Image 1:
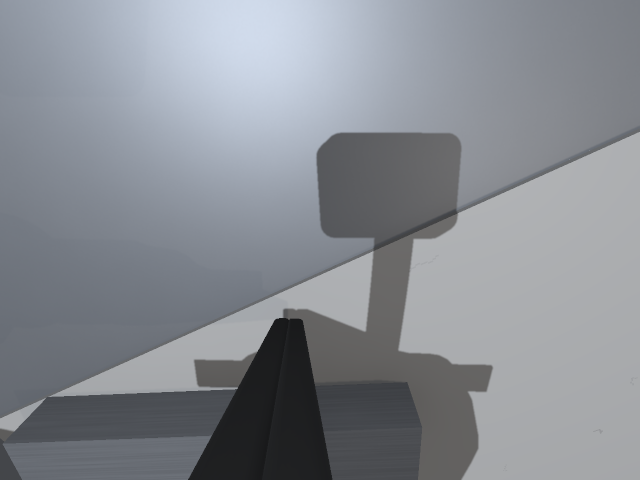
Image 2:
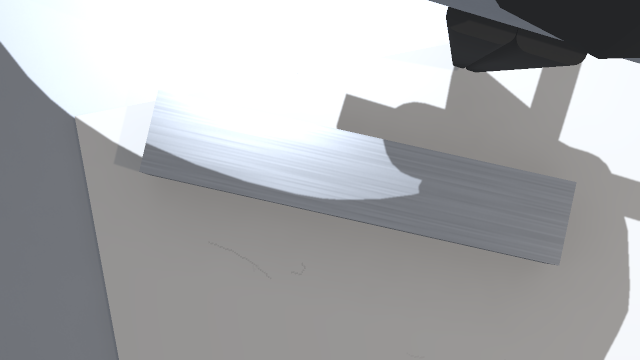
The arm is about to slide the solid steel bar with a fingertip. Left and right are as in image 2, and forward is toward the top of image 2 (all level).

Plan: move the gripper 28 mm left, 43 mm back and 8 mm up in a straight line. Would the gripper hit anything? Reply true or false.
true
